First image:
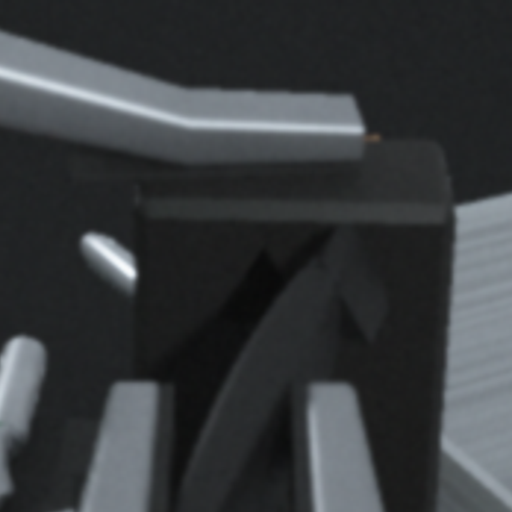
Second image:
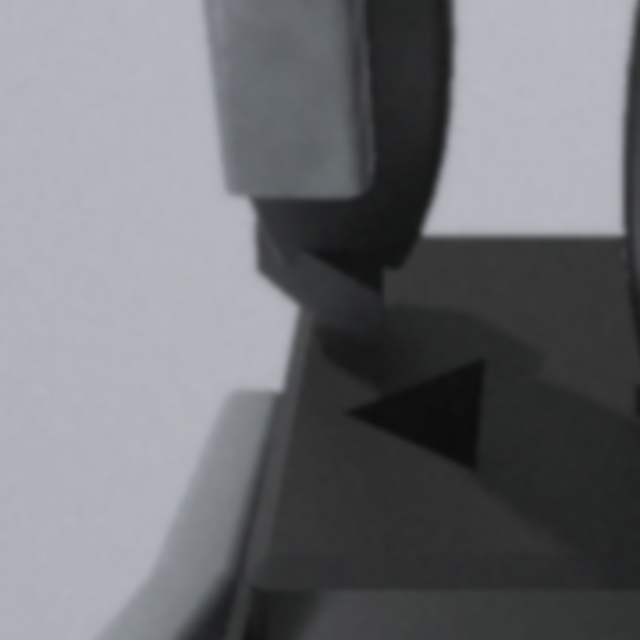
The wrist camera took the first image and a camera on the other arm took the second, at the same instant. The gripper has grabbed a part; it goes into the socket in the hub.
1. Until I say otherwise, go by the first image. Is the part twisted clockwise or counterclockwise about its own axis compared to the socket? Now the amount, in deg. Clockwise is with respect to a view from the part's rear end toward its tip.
1° counterclockwise
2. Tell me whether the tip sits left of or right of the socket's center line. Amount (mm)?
11.5 mm right
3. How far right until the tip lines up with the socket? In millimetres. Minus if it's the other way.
-11.5
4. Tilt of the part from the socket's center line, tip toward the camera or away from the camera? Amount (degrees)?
3° toward
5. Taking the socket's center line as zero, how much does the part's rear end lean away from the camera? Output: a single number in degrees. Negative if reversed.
+3
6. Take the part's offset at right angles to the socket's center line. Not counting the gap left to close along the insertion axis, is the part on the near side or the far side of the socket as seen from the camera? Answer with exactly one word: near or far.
near
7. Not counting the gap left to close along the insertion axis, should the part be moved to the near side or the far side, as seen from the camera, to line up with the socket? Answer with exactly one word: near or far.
far
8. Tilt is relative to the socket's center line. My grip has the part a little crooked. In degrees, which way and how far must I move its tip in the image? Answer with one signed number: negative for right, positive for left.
20°
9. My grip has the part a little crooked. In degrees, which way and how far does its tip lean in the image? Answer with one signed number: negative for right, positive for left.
-20°
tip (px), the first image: (351, 248)
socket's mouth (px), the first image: (262, 298)
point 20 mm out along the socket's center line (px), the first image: (263, 396)
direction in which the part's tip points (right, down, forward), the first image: [0.35, -0.38, 0.85]
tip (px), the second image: (344, 307)
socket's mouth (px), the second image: (434, 412)
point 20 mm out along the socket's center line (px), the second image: (424, 209)
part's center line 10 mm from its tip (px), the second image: (343, 243)
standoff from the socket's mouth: 1.5 mm
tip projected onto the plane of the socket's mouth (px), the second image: (345, 321)
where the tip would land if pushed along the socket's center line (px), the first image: (351, 242)
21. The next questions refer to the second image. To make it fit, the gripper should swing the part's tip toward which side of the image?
Right
